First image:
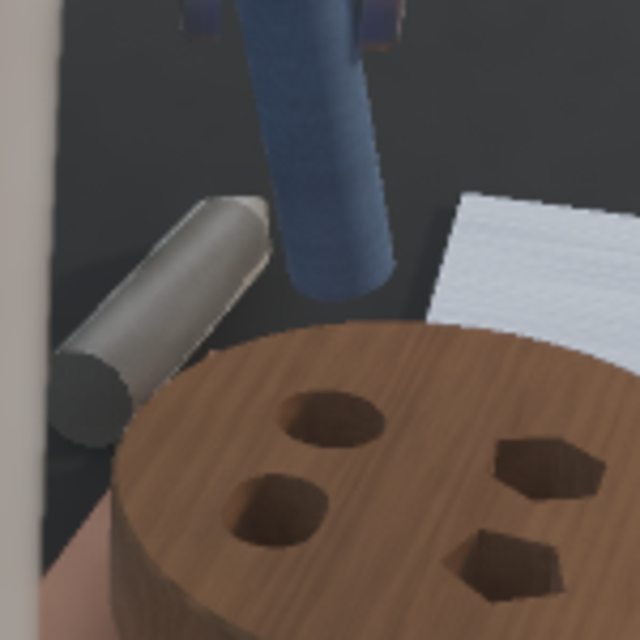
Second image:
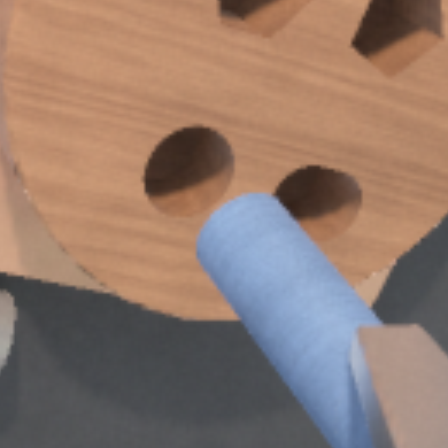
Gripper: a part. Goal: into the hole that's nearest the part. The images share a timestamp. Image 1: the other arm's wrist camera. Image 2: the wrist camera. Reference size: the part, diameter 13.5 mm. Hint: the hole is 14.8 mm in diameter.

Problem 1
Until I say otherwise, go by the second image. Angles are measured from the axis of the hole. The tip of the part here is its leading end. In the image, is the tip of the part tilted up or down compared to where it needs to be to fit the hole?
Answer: up

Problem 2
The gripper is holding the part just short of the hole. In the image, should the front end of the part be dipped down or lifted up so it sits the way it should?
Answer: down

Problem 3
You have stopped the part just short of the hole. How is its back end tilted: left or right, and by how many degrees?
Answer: Right, 9°
